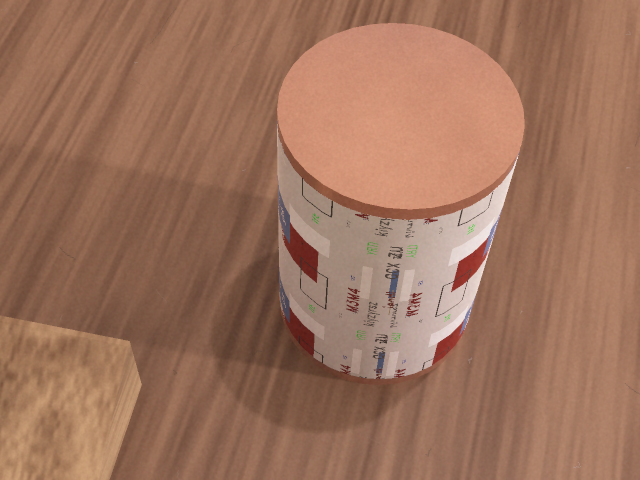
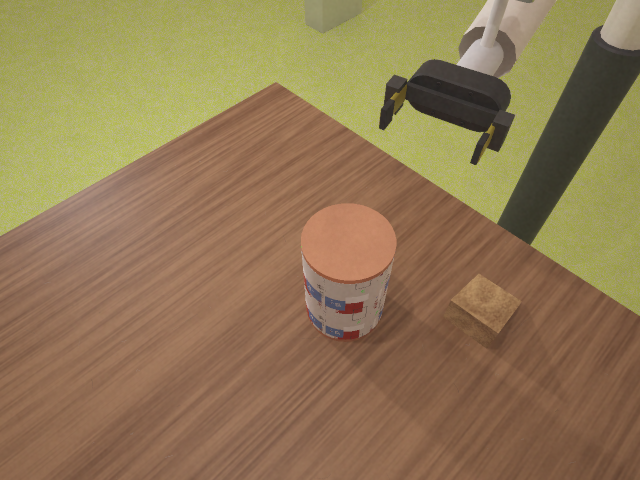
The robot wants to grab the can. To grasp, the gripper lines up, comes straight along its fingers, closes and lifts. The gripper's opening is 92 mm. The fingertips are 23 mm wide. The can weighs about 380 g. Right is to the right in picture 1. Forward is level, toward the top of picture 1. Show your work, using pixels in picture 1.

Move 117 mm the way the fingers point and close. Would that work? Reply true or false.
Open fingertips: (240, 239) and (560, 247)
Their height above the table: 97 mm
Way in: clear.
Between the pads: nothing. They close 2 mm short of it.
Answer: false
